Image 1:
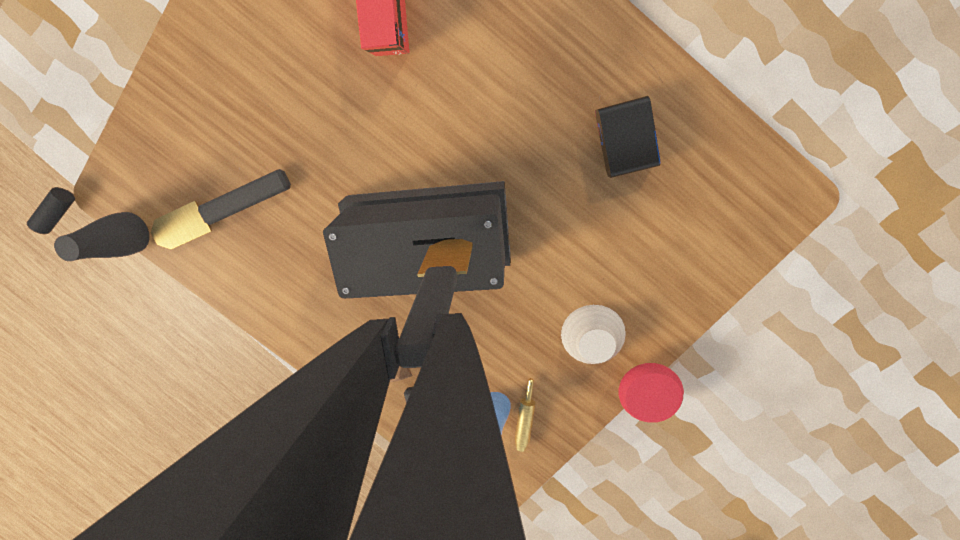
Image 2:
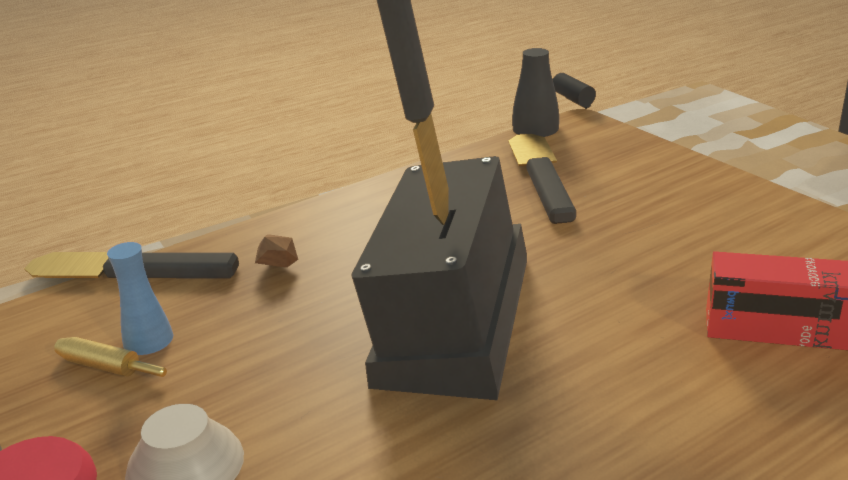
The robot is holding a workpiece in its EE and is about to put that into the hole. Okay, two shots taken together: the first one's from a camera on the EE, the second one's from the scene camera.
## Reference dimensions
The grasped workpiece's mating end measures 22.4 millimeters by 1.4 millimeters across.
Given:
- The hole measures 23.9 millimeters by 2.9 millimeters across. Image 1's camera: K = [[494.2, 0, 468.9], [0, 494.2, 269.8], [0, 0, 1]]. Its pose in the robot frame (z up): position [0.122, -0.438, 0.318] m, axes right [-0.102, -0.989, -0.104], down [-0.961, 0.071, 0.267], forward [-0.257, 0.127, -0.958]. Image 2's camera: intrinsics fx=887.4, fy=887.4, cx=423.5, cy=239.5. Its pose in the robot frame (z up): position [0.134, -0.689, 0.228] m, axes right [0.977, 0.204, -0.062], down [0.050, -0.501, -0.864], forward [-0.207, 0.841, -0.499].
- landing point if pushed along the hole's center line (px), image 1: (454, 234)
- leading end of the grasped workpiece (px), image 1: (452, 239)
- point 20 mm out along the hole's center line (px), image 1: (427, 255)
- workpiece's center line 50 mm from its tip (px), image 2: (416, 97)
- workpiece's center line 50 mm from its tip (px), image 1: (439, 281)
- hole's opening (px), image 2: (447, 223)
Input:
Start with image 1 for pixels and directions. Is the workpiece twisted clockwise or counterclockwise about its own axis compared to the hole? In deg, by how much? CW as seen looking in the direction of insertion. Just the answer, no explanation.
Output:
0 degrees
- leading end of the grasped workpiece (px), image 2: (445, 219)
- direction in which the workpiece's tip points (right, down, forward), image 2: [0.22, 0.86, 0.46]
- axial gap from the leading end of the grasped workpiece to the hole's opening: 8.4 mm
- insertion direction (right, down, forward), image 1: [0.09, -0.42, 0.90]
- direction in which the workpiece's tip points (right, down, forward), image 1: [0.09, -0.42, 0.91]
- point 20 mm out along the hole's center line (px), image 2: (437, 179)
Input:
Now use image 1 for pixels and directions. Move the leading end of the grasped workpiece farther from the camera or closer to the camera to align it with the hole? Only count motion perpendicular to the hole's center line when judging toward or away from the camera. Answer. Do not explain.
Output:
farther
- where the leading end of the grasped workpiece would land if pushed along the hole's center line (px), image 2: (449, 238)
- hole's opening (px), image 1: (433, 241)
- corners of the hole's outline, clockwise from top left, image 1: (412, 240), (454, 237), (455, 242), (413, 245)
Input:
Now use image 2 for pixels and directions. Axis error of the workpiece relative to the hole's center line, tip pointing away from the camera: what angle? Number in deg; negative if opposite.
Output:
0
